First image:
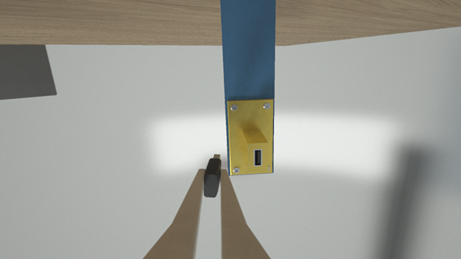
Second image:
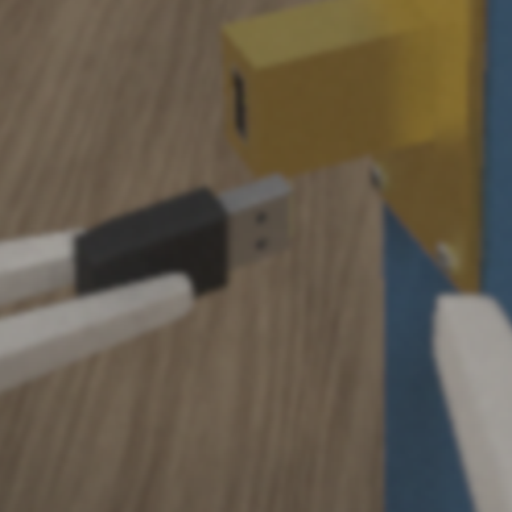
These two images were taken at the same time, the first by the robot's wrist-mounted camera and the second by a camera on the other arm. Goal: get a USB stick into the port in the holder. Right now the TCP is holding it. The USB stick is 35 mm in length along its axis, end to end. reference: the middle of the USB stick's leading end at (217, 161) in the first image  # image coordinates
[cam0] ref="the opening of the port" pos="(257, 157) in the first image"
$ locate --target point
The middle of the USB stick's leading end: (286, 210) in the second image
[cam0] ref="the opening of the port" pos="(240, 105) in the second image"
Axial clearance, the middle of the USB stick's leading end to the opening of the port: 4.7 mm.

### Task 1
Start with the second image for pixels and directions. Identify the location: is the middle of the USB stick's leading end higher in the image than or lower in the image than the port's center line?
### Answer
lower

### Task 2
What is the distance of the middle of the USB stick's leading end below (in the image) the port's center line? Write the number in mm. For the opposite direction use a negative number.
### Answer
18.2

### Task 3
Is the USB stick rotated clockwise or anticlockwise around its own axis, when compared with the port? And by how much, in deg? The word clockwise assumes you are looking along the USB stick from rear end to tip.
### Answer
5° clockwise

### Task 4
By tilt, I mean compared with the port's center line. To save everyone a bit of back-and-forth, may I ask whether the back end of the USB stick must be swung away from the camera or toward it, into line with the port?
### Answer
Away

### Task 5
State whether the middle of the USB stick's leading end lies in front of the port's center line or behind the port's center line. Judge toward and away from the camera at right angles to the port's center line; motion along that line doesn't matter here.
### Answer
in front

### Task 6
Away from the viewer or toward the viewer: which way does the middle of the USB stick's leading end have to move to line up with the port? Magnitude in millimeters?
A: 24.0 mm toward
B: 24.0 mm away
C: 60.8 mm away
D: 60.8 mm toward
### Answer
B

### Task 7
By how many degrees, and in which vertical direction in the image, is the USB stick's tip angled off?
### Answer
4° up

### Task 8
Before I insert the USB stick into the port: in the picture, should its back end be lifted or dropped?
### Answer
Lifted

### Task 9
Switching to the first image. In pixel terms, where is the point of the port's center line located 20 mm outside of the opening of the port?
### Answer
(262, 169)

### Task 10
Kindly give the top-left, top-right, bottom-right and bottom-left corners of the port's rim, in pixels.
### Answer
(254, 150), (261, 149), (261, 165), (254, 165)

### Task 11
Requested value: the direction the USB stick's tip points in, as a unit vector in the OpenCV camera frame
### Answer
[0.06, -0.27, 0.96]

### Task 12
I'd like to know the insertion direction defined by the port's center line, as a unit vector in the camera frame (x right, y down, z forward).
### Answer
[-0.05, -0.27, 0.96]

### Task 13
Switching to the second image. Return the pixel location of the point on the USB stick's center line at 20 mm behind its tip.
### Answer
(171, 252)

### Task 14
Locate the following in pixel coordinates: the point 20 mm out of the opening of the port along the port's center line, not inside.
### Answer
(128, 134)

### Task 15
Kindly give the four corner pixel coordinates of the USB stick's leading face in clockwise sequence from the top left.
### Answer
(279, 172), (293, 188), (292, 249), (278, 232)

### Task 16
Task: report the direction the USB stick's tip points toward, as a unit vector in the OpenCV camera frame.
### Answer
[0.87, -0.26, 0.41]

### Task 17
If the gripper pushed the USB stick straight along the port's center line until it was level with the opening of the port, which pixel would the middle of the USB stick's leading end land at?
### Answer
(313, 203)

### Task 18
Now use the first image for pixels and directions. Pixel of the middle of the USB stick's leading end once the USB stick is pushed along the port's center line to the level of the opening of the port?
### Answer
(217, 159)
